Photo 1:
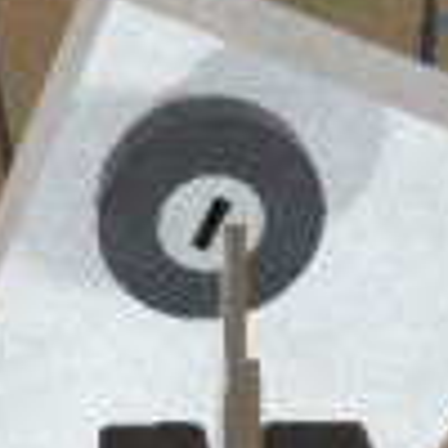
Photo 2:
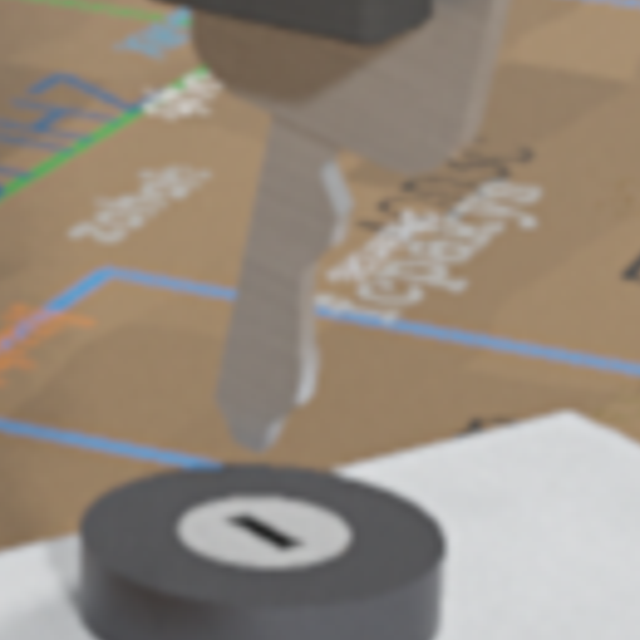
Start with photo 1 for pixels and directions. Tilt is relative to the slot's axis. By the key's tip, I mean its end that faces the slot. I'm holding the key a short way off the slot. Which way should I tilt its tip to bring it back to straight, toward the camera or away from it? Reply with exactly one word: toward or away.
away

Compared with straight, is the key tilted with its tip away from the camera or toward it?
It's tilted with its tip toward the camera.

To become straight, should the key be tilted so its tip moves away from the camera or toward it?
It should be tilted so its tip moves away from the camera.

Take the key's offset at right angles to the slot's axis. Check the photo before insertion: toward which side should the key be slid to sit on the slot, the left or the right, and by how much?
The left, 2.4 mm

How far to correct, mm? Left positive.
2.4 mm

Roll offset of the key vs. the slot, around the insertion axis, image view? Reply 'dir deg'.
ccw 22.1

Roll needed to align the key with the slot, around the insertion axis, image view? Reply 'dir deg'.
cw 22.1

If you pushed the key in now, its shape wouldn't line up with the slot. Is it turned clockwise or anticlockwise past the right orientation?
It's turned anticlockwise past it.

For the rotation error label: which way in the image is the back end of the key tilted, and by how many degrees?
Left, 10.1°

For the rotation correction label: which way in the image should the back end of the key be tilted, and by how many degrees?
Right, 10.1°

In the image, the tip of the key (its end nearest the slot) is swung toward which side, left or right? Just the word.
right

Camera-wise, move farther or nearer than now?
Farther

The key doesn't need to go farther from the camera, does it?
Yes, it does.
